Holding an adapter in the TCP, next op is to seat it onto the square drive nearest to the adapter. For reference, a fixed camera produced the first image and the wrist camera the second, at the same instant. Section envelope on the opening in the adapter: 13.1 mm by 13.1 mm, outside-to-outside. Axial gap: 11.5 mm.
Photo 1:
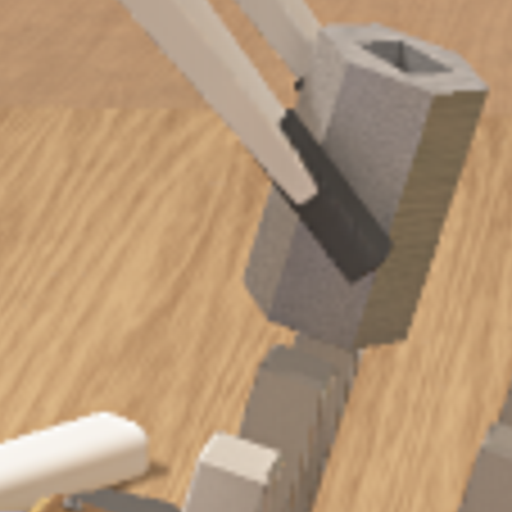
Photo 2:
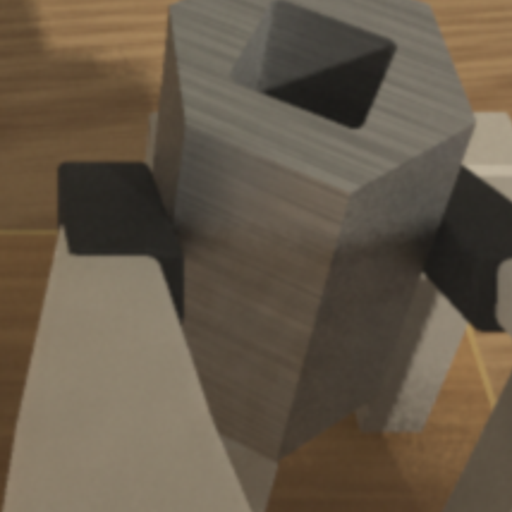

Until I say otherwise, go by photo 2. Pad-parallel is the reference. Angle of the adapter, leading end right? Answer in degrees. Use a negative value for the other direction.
1
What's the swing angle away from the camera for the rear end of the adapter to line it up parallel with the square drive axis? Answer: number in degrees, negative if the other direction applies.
0
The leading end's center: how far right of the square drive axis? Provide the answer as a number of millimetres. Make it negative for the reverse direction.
1
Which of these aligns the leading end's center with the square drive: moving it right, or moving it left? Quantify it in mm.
1 mm left
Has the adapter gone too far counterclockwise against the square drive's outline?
No
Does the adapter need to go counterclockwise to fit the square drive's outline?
Yes
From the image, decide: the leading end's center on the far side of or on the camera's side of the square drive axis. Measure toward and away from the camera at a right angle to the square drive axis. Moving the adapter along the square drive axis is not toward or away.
far side
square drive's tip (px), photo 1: (300, 362)
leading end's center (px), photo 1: (323, 312)
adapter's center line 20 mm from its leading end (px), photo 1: (355, 211)
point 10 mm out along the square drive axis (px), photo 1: (315, 313)
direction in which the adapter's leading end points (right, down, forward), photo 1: [-0.34, 0.86, 0.38]
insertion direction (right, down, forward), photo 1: [-0.34, 0.86, 0.38]
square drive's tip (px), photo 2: (228, 395)
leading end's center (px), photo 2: (253, 337)
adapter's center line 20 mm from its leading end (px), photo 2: (274, 241)
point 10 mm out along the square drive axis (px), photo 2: (237, 354)
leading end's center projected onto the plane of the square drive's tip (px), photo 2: (243, 385)
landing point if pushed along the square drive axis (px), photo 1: (305, 369)
